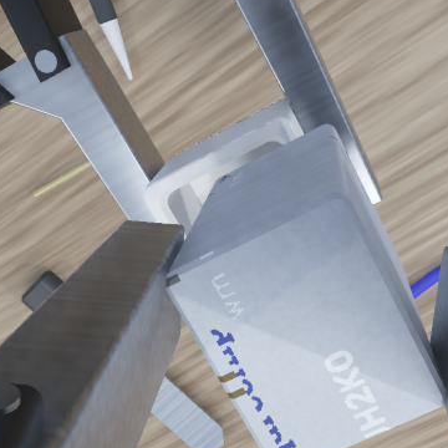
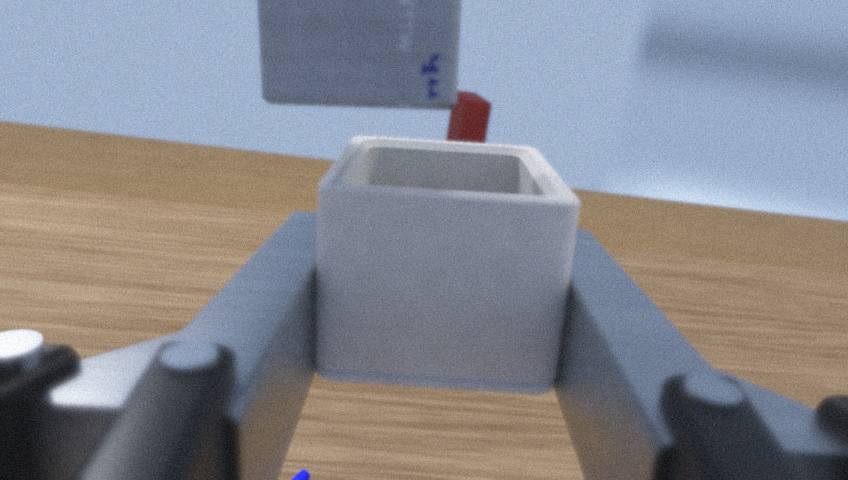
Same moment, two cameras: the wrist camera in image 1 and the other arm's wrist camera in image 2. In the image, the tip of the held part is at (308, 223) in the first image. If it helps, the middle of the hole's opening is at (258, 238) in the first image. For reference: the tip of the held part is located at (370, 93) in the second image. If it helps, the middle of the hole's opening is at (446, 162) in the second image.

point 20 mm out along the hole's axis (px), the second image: (457, 26)
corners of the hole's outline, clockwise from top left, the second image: (370, 139), (519, 148), (552, 194), (346, 181)

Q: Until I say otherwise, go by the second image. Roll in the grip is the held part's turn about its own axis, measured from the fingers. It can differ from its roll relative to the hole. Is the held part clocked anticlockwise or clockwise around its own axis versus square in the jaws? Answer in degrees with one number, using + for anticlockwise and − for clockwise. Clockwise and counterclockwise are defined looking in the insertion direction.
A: 32
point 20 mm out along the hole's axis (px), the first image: (250, 273)
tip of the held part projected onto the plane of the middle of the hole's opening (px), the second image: (368, 158)

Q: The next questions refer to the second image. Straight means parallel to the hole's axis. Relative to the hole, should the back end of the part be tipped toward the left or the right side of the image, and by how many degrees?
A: Toward the right side, 2 degrees

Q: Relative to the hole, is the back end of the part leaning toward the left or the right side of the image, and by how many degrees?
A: Toward the left side, 2 degrees
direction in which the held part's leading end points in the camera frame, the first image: [0.03, -0.31, 0.95]

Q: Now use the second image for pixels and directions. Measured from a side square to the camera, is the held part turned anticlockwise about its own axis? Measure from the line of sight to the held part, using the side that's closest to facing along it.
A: no

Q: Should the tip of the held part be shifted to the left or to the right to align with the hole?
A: right

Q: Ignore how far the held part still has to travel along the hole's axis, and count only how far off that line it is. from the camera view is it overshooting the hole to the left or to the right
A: to the left

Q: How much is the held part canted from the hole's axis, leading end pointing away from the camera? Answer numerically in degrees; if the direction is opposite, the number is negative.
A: 1
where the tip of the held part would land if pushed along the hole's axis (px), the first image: (309, 209)
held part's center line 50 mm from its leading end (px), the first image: (308, 324)
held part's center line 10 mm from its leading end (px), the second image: (370, 22)
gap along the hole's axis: 10 mm
